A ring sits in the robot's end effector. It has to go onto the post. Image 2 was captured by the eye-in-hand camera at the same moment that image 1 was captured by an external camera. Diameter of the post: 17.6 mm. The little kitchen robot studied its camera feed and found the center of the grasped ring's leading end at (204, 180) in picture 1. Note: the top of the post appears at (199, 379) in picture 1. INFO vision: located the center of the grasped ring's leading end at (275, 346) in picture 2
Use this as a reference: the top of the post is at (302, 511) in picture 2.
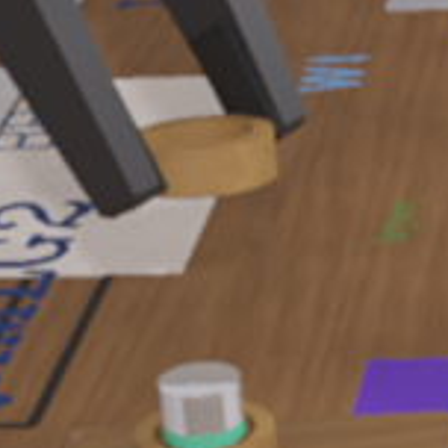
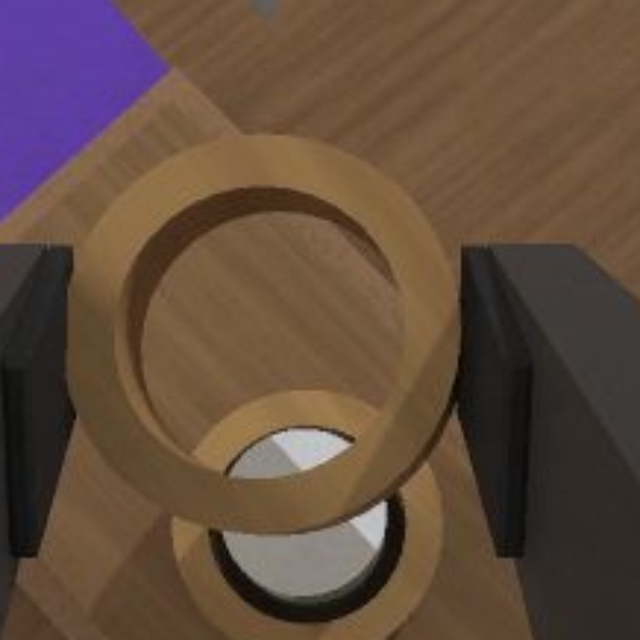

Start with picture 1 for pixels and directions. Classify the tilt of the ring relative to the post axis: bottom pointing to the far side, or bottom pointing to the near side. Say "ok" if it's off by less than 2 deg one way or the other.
near side
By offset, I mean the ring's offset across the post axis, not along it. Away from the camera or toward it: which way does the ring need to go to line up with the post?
away
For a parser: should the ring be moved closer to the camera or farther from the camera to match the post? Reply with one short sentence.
It should be moved farther from the camera.
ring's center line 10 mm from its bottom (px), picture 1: (199, 133)
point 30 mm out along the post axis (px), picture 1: (185, 249)
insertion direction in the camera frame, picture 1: [0.07, 0.91, 0.41]
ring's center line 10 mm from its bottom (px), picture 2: (258, 330)
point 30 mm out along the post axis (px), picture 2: (290, 474)
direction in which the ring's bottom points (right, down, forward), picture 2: [0.14, 0.16, 0.98]
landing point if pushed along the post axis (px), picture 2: (299, 434)
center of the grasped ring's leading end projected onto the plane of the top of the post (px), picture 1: (225, 388)
